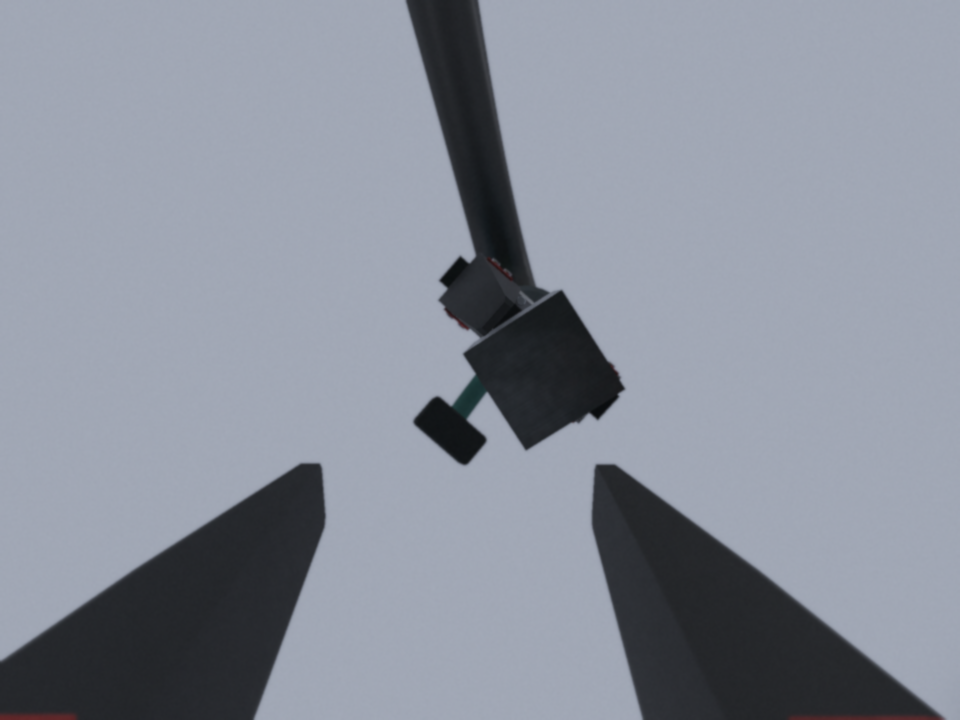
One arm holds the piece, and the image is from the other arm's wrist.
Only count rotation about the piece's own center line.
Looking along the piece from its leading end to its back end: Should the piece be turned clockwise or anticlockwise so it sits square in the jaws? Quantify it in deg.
16° anticlockwise
